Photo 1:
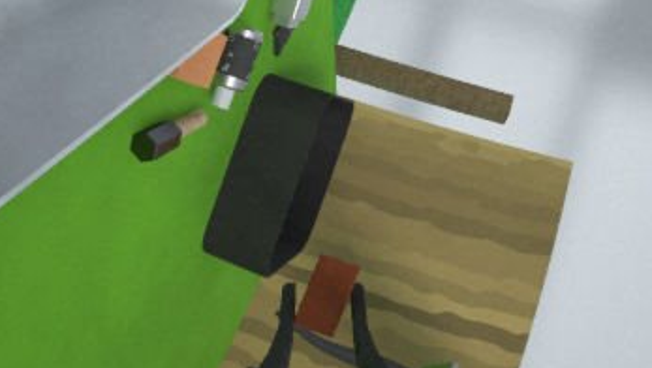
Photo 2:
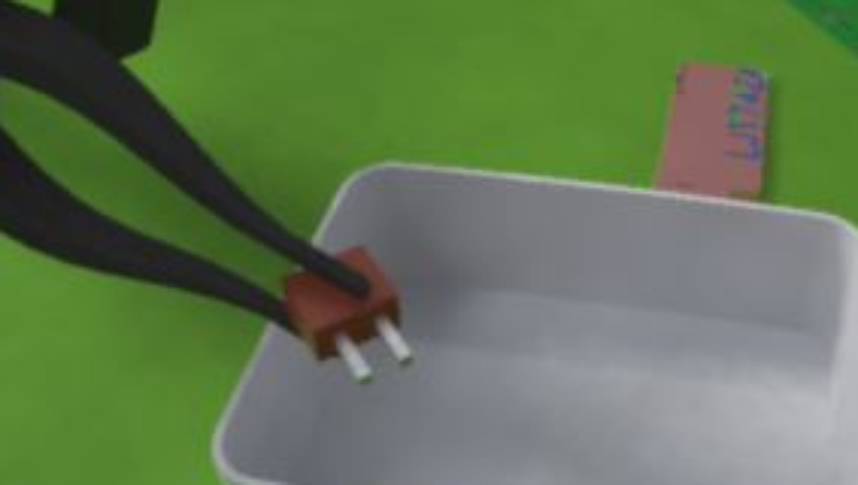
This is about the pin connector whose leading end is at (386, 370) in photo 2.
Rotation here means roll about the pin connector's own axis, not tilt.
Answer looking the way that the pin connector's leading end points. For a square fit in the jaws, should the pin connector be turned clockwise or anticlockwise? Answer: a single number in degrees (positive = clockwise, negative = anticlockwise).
-21

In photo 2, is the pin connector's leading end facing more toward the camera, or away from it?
toward

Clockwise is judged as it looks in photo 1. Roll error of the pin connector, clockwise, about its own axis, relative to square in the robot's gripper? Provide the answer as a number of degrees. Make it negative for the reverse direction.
21

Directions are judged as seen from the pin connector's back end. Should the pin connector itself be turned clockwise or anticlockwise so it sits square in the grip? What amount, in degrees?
anticlockwise, 21°
